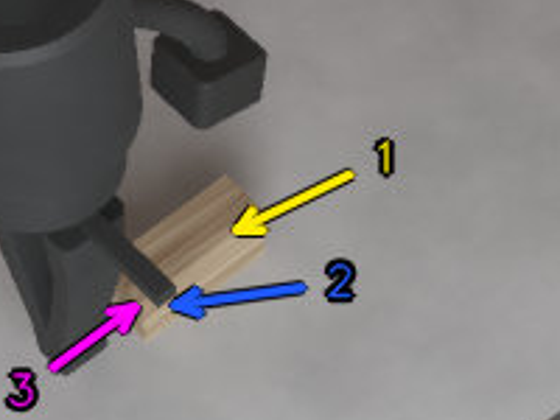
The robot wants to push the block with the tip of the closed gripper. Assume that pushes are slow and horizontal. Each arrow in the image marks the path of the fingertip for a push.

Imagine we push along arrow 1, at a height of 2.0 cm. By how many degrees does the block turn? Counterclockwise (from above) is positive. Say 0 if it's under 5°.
0
